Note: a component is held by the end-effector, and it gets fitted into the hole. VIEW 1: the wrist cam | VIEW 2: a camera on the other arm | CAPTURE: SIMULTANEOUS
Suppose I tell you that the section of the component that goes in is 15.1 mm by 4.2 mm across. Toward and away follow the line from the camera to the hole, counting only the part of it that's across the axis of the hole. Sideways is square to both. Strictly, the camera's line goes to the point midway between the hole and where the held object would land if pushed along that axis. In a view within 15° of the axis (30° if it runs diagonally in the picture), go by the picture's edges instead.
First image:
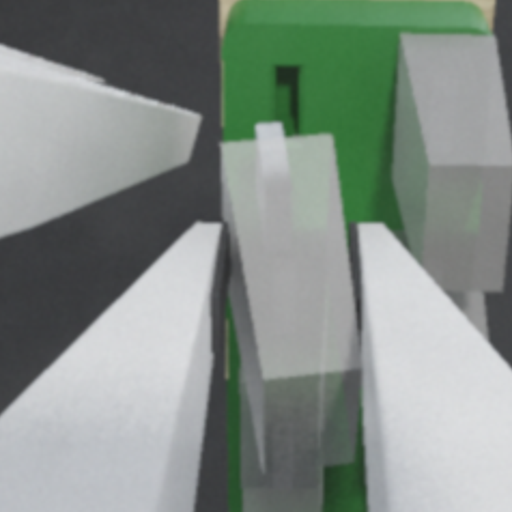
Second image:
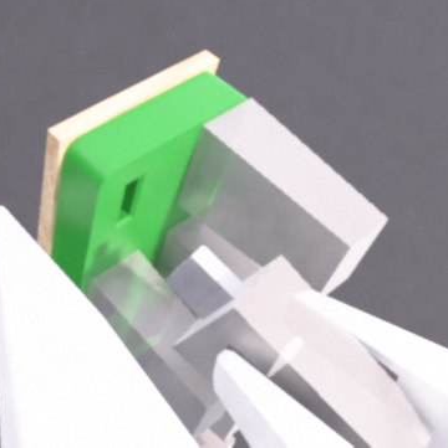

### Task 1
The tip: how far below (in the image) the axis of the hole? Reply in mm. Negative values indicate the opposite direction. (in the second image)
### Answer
1.6
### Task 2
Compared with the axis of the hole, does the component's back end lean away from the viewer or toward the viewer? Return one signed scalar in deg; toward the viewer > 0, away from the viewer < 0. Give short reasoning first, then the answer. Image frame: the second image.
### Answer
If it were straight, the component would be seen about 74° from end-on
It's seen about 91° from end-on
Its back end leans 91 - 74 = 17° away from the viewer, so its tip points toward the viewer
Answer: -17
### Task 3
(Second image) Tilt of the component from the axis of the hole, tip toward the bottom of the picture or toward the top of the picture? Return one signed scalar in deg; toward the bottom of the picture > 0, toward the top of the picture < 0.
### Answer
-1
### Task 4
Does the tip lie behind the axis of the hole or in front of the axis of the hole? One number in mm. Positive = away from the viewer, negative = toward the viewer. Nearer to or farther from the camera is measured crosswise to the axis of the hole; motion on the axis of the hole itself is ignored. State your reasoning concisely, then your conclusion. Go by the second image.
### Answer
The second image: tip at [183, 263], hole at [130, 202]
The first image: tip at [267, 154], hole at [287, 106]
Let g be the gap along the axis, d the offset away from the second image's camera, and s the offset downward in the second image
s ≈ 1.6 mm
In the second image it looks 17.2 mm out along the axis: 0.92 g + 0.38 d = 17.2
In the first image it looks -2.8 mm across the axis (right is positive): 0.58 d - 0.82 s = -2.8
Solving: g = 19.8 mm, d = -2.6 mm
Answer: -2.6
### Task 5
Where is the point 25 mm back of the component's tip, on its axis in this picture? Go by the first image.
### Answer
[286, 270]
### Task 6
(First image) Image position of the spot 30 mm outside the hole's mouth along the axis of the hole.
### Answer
[282, 193]
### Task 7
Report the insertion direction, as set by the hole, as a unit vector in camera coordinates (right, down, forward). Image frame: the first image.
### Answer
[-0.03, -0.43, 0.90]
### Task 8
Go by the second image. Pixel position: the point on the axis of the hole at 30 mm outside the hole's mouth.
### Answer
[226, 294]
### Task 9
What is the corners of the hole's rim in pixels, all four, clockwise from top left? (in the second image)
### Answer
[128, 185], [142, 177], [131, 217], [118, 225]
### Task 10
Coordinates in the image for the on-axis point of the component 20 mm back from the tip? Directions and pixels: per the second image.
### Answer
[254, 334]
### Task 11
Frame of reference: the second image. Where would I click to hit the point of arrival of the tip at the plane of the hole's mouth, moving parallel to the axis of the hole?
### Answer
[122, 204]
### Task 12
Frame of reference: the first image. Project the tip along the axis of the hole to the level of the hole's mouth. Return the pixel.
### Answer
[271, 100]
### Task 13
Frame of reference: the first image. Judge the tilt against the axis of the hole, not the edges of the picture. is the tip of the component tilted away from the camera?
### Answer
no
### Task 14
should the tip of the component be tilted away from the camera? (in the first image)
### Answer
yes
